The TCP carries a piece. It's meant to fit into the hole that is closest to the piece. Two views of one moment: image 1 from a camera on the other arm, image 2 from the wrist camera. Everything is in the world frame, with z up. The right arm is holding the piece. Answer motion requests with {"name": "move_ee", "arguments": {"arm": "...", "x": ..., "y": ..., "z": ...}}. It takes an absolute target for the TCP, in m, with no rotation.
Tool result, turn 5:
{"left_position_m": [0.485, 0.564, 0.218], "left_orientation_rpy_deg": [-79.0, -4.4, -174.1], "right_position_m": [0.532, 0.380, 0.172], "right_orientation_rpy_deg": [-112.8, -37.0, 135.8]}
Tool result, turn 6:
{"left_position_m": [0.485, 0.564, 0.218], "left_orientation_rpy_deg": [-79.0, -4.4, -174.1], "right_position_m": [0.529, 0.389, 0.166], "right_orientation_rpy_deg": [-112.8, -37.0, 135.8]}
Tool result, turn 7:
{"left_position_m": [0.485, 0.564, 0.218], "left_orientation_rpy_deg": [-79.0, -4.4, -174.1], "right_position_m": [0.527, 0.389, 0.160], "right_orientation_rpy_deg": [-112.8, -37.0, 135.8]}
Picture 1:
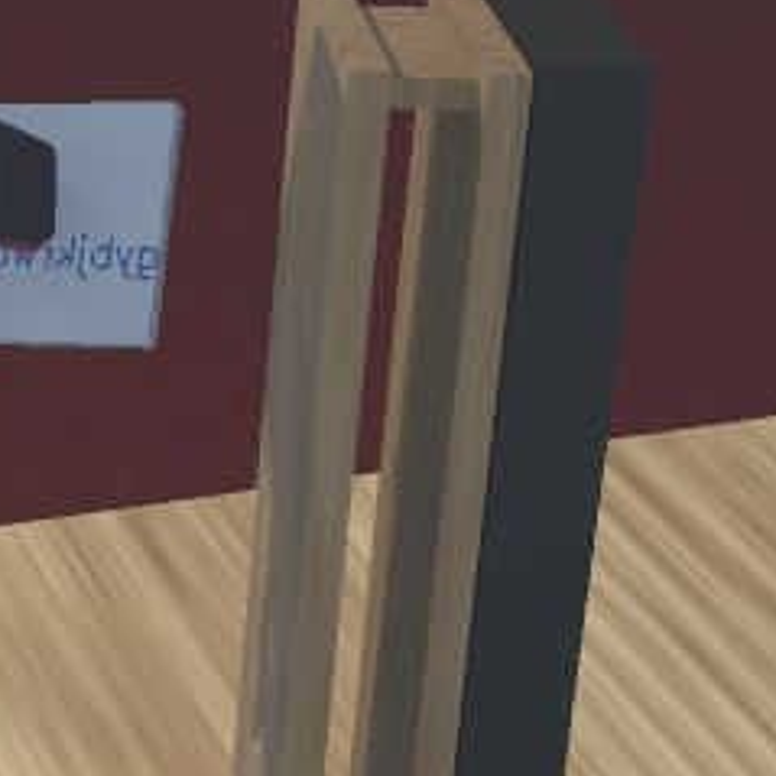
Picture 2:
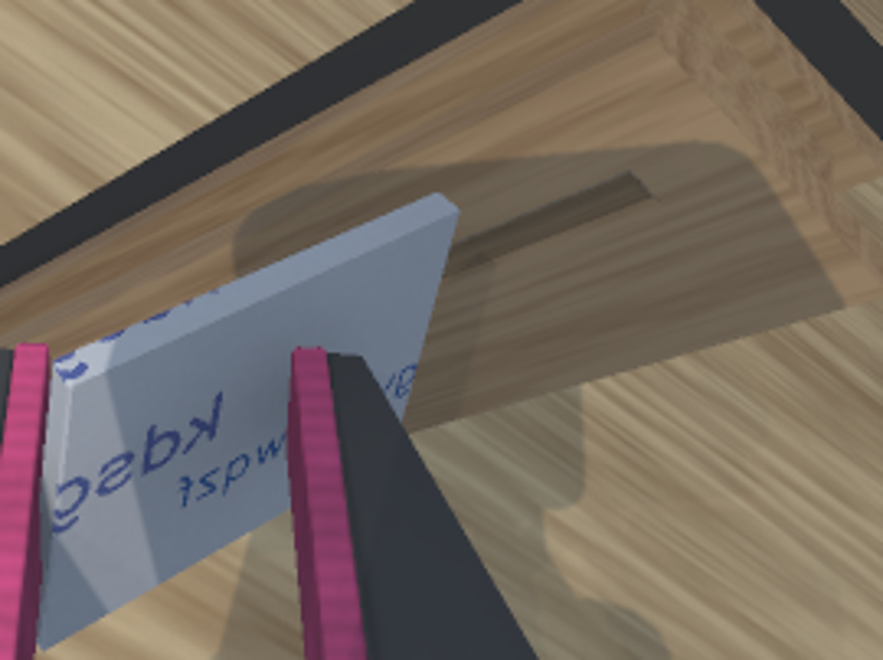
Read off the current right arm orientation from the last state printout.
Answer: [-112.8, -37.0, 135.8]
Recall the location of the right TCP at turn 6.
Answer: [0.529, 0.389, 0.166]
